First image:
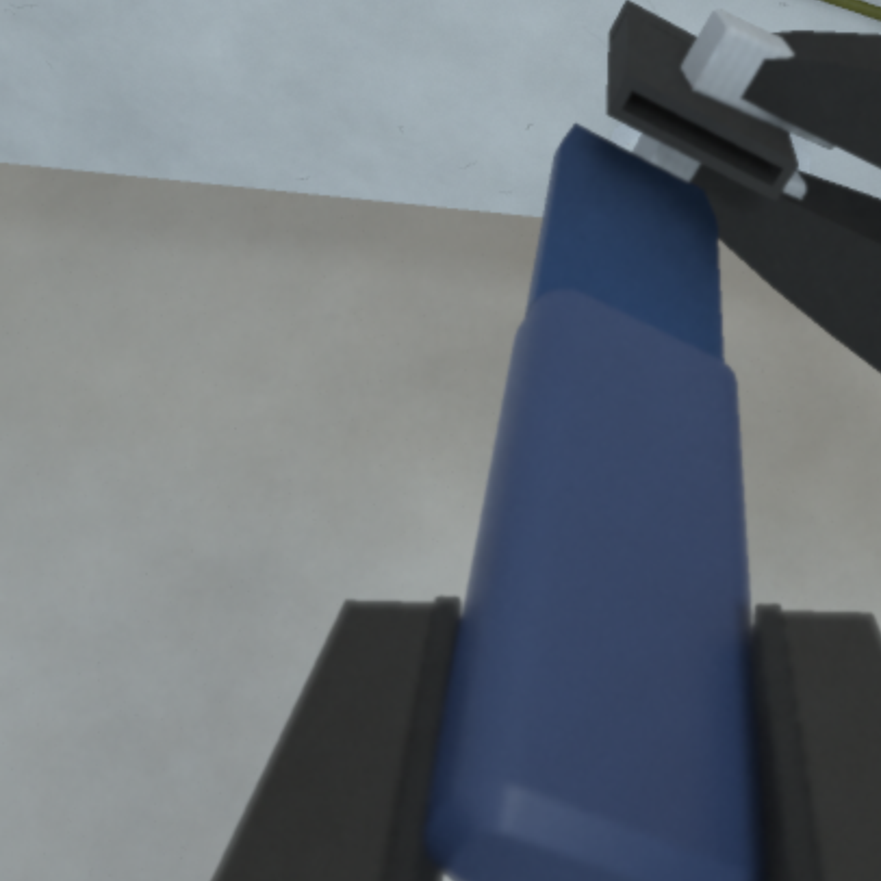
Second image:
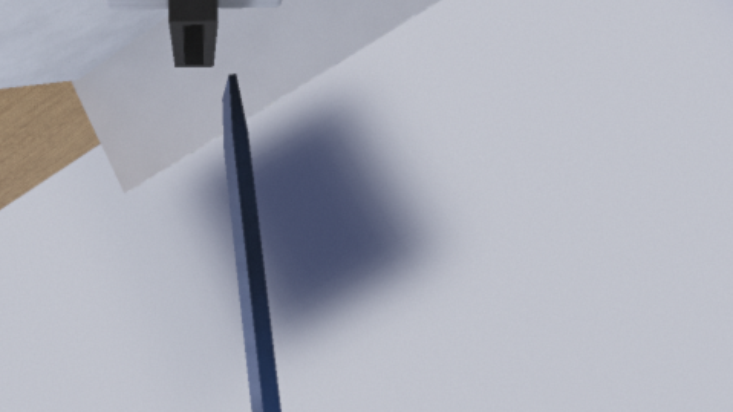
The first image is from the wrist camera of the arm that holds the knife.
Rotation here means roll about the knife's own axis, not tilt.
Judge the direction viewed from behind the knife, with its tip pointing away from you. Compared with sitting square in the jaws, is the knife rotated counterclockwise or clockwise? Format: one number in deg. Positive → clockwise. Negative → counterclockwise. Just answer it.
28
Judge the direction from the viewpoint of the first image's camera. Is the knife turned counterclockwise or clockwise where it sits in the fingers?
Clockwise
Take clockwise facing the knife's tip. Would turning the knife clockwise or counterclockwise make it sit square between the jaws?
Clockwise
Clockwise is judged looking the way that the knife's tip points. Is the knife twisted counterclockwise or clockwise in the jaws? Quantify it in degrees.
28 degrees clockwise
